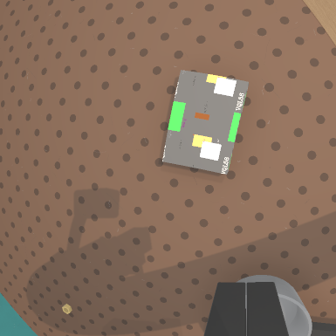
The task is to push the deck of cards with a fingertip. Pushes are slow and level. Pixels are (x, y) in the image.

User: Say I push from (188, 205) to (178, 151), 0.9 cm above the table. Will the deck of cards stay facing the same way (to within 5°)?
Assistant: No
